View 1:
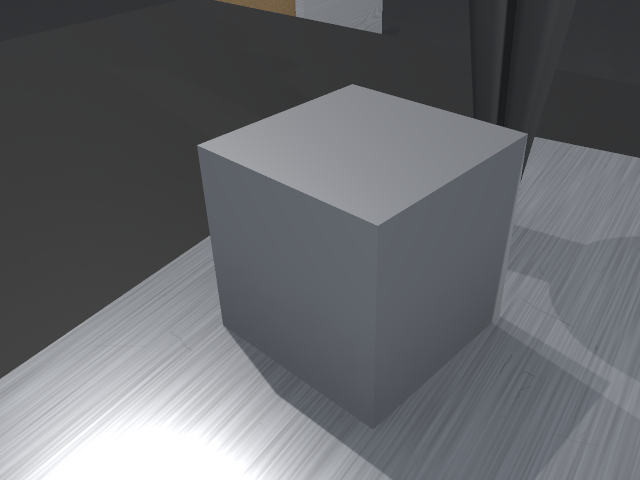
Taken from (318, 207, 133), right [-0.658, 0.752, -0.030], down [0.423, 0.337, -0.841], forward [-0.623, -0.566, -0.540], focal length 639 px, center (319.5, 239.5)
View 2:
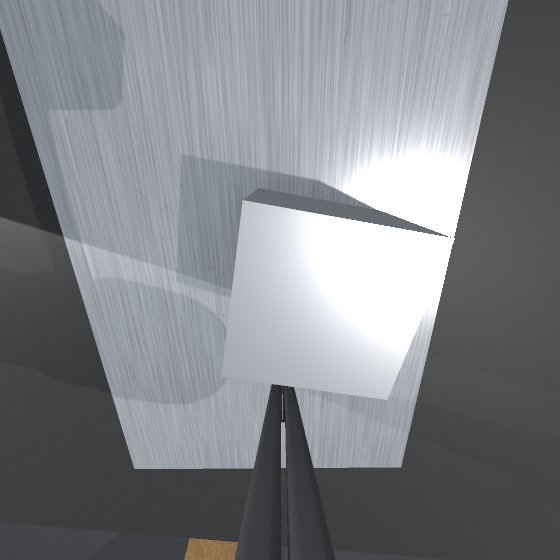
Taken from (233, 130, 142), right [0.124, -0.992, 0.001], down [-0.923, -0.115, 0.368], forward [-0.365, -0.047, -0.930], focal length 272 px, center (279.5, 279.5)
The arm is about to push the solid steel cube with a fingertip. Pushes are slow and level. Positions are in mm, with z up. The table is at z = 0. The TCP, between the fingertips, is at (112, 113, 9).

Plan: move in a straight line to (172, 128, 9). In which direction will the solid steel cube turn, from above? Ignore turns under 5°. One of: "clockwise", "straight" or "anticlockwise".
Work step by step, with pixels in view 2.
The push goes from (282, 384) to (270, 295).
In view 2, it goes mostly up.
The center of mass is at (314, 279). Projected to the push's height, it's at (309, 263).
The push's line passes left of the center of mass.
Pushing up, left of the center of mass, turns it clockwise.
Answer: clockwise
